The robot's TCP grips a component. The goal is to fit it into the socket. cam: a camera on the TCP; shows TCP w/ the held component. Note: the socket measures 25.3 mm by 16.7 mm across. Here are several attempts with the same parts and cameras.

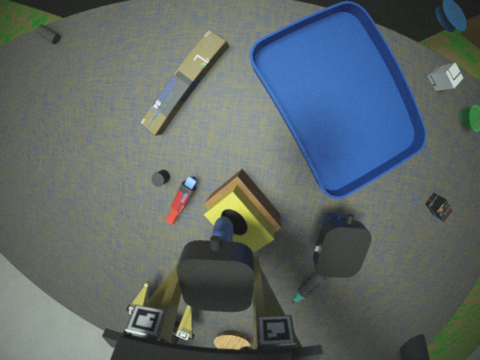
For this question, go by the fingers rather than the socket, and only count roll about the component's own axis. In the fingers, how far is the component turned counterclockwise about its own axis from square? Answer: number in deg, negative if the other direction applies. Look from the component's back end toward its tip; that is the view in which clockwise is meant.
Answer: 0
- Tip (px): (223, 228)
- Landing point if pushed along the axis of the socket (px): (224, 227)

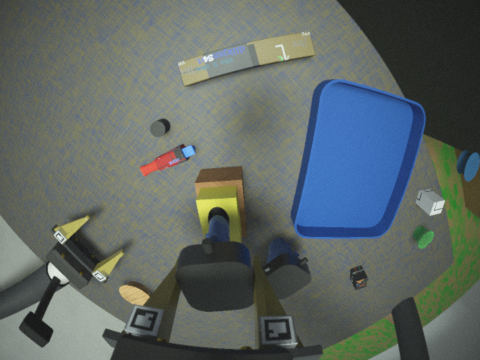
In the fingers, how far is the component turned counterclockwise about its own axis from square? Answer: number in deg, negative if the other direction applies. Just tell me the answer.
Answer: 9
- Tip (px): (219, 226)
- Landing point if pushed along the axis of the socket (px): (219, 223)
